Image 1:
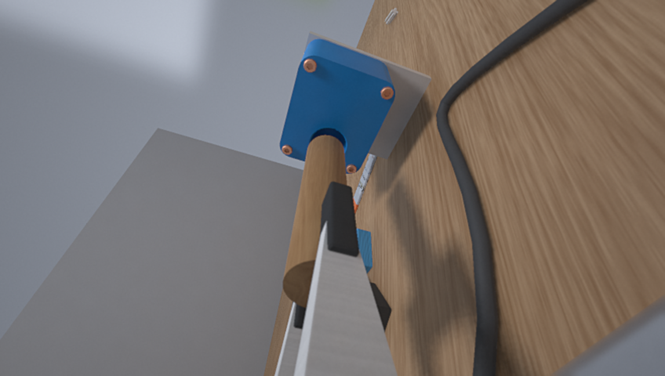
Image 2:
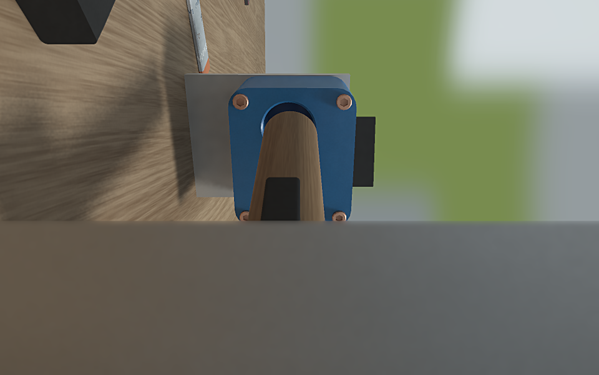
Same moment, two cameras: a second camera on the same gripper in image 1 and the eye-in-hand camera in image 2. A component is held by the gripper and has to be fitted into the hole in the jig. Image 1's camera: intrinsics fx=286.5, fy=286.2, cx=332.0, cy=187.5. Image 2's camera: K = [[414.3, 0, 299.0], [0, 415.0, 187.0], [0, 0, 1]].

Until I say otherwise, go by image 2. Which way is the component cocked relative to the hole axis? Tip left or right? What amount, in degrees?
left, 0.5 degrees

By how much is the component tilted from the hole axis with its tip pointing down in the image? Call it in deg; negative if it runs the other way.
-8.7

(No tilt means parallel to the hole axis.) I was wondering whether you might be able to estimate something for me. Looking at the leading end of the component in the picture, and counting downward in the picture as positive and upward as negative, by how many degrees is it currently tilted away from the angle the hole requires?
-8.7°

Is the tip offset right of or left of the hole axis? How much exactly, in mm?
right, 1 mm

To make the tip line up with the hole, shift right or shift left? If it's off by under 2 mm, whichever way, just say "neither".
neither
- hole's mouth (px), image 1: [328, 144]
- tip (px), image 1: [325, 152]
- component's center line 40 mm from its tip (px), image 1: [324, 188]
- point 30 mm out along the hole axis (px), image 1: [325, 174]
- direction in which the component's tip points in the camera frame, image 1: [0.00, -0.52, 0.86]
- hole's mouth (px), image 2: [288, 128]
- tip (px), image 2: [290, 136]
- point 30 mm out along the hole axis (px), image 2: [285, 149]
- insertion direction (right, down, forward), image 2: [0.01, -0.38, 0.92]
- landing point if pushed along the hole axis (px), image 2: [291, 130]
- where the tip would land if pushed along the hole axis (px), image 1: [326, 143]

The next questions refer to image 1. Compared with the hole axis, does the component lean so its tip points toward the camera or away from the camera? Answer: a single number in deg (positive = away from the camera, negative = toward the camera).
8.6

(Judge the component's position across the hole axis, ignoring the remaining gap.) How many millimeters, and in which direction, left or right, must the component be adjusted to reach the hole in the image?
1 mm, right

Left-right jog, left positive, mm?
-1 mm
